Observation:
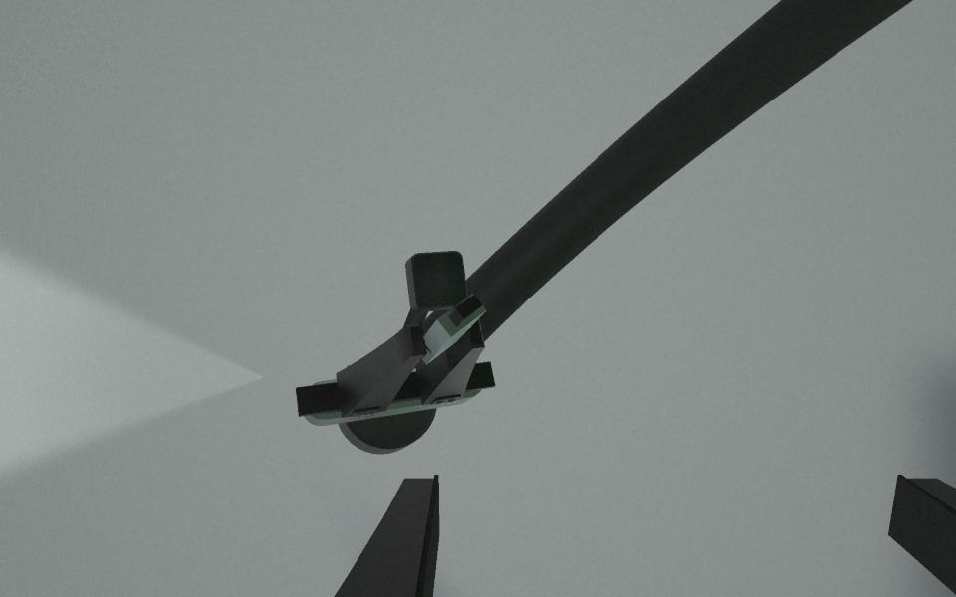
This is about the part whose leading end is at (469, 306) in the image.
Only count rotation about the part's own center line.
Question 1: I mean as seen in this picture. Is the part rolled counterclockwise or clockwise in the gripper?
Counterclockwise
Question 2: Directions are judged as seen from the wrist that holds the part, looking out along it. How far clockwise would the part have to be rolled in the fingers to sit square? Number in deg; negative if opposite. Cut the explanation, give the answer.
-29
